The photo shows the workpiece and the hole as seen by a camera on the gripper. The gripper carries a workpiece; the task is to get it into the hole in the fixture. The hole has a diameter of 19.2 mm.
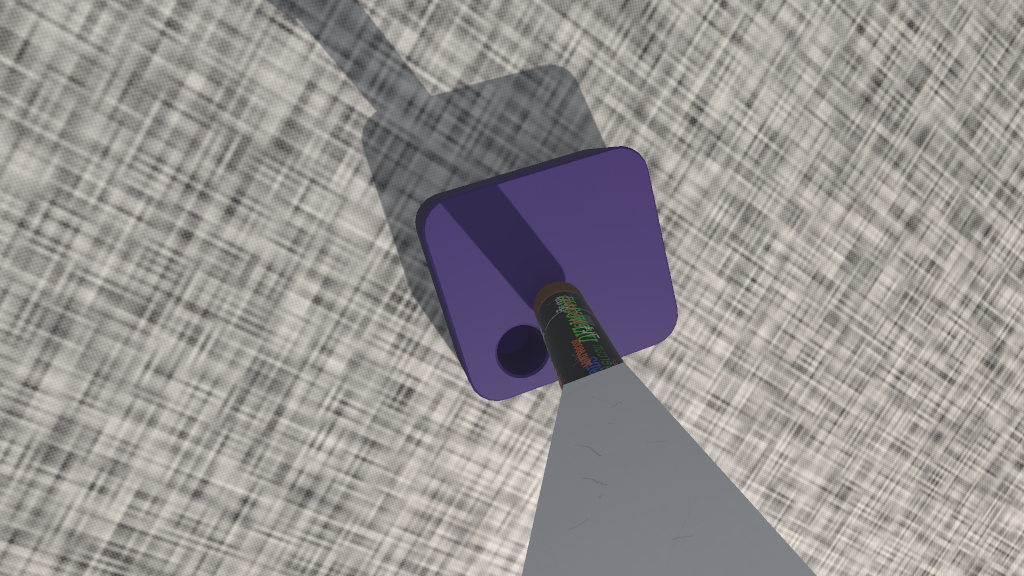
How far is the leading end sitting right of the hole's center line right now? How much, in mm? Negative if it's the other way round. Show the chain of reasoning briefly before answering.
Leading end at (558, 304), hole at (523, 350)
Gap along the axis ≈ 5.3 mm
Pushed straight in, it lands at (553, 301)
Its miss has a component of 30.5 px right
Scale that way ≈ 2.64 px/mm
Offset = 30.5 / 2.64 = 11.6 mm
Answer: 11.6
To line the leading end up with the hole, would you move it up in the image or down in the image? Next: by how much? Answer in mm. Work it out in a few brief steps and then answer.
Leading end at (558, 304), hole at (523, 350)
Gap along the axis ≈ 5.3 mm
Pushed straight in, it lands at (553, 301)
Its miss has a component of 47.2 px up in the image
Scale that way ≈ 2.65 px/mm
Offset = 47.2 / 2.65 = 17.8 mm
Answer: 17.8 mm down
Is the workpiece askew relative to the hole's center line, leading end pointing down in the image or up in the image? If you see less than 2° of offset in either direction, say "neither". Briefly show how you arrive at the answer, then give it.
Leading end at (558, 304)
50 mm back along its center line: (586, 363)
If it were straight, that would be at (613, 343)
The difference has a component of 18.9 px down in the image
At about 3.46 px/mm, that's 18.9 / 3.46 = 5.5 mm
Its tail end leans asin(5.5 / 50) = 6° that way, so its leading end points up in the image
Answer: Up
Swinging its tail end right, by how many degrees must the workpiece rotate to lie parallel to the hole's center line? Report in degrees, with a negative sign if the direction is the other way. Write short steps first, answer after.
Leading end at (558, 304)
50 mm back along its center line: (586, 363)
If it were straight, that would be at (613, 343)
The difference has a component of 25.4 px left
At about 3.39 px/mm, that's 25.4 / 3.39 = 7.5 mm
Its tail end leans asin(7.5 / 50) = 9° that way, so its leading end points right
Answer: 9
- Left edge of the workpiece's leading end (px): (536, 305)
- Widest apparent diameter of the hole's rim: 52 px
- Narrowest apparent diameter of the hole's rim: 48 px
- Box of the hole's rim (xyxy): [497, 325, 547, 375]
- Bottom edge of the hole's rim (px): (523, 375)
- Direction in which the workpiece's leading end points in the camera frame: [-0.09, -0.32, 0.94]
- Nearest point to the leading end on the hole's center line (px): (526, 355)
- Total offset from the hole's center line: 21.3 mm
